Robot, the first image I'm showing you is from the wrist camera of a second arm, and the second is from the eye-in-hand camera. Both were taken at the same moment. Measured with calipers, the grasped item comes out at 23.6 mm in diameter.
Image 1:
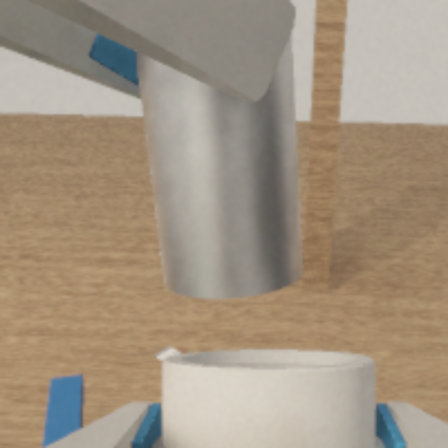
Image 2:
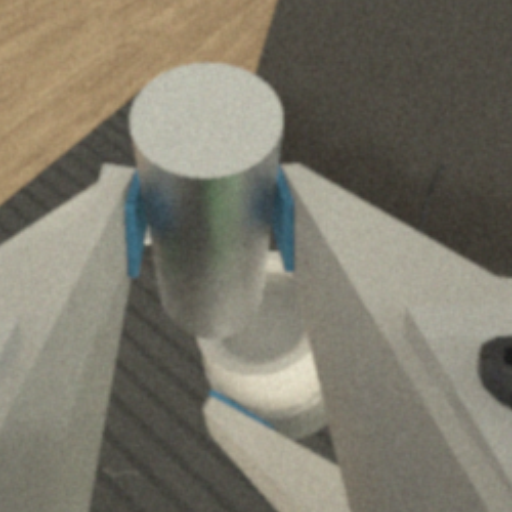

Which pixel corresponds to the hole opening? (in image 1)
(268,357)

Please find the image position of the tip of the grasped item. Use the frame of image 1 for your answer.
(233,275)

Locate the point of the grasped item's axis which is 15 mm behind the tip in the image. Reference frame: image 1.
(226,187)

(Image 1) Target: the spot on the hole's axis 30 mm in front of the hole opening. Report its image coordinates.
(268,171)

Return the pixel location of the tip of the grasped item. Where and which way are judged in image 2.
(211,284)

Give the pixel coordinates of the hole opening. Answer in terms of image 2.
(259,307)

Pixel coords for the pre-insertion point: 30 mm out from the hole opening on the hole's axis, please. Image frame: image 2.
(226,219)

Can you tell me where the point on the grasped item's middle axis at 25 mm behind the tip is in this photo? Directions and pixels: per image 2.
(209,225)

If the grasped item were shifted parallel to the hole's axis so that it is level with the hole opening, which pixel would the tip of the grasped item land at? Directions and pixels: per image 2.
(227,320)

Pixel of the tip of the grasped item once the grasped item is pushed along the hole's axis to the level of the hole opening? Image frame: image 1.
(233,354)

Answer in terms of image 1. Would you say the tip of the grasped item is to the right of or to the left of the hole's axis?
Left

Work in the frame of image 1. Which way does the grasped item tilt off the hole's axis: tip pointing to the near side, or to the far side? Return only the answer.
Far side

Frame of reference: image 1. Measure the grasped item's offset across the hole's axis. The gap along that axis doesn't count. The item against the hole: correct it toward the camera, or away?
toward the camera

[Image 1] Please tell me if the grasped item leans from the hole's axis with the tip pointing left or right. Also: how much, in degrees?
Right, 4°
